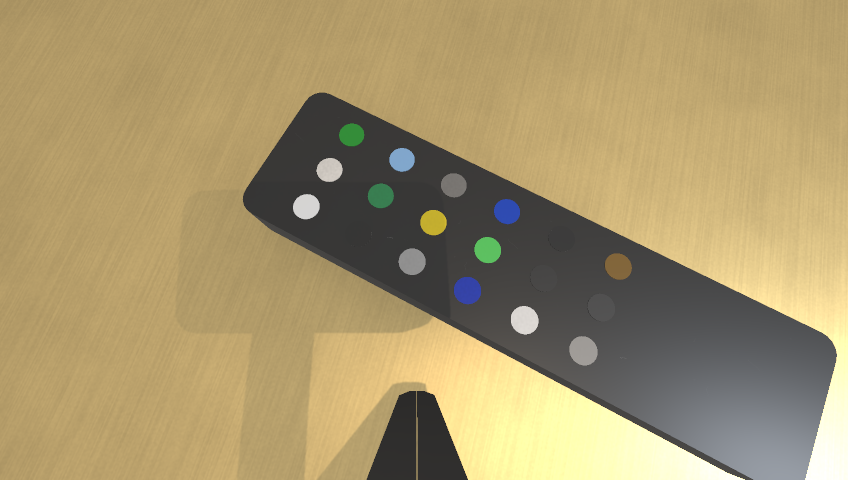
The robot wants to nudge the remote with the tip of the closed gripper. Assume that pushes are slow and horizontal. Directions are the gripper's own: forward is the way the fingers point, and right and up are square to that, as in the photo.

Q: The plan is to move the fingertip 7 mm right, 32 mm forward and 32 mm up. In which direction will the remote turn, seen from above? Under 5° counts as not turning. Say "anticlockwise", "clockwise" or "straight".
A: clockwise

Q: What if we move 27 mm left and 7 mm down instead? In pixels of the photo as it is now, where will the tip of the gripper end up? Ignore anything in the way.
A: (315, 415)

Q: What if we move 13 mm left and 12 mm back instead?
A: (362, 439)

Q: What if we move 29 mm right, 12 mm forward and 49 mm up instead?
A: (543, 206)
